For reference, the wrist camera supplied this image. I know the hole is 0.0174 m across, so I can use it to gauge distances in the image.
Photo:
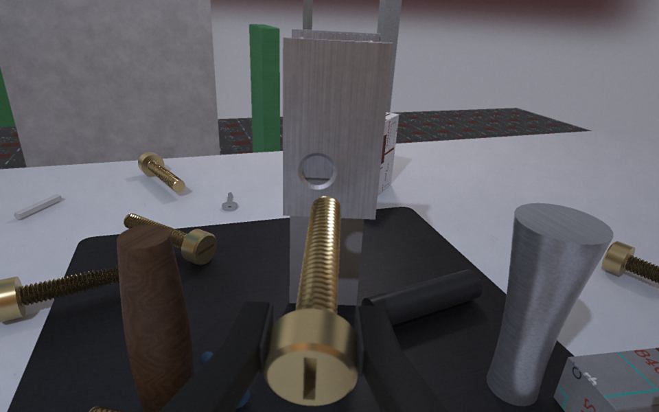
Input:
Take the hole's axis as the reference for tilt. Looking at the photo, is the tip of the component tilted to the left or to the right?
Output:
To the right.
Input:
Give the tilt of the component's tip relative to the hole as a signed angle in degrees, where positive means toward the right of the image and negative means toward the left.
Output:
+2.3°
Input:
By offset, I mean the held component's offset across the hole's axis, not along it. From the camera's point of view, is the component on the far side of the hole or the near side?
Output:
The far side
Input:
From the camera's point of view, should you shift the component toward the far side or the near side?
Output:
The near side
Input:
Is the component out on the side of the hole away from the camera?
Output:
Yes
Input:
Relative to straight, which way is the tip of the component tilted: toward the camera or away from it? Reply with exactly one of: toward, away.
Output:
toward
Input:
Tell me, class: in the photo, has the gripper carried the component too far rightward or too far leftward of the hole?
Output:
It has carried it too far rightward.
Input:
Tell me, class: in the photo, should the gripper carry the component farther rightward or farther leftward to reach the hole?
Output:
It should carry it farther leftward.
